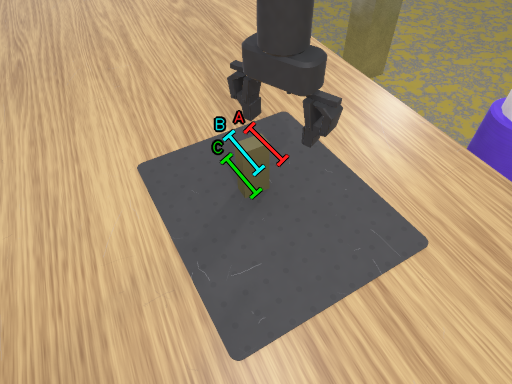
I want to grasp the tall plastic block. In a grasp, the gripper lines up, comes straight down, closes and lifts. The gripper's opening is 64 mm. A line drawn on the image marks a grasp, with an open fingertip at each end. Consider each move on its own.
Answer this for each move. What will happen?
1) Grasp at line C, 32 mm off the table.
It's held firmly, and lifts cleanly.
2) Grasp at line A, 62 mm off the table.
It's held firmly, and lifts cleanly.
